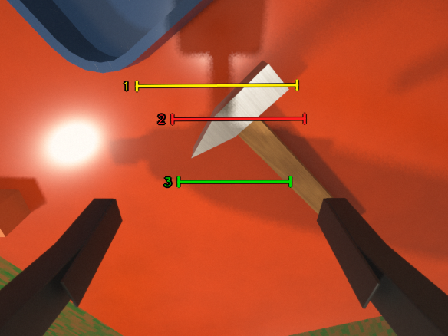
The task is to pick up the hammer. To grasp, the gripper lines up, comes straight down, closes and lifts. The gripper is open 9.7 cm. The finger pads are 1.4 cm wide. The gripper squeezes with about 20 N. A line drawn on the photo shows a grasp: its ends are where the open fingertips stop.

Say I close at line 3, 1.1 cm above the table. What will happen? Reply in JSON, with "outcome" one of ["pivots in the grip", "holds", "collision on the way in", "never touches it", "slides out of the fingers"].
{"outcome": "collision on the way in"}
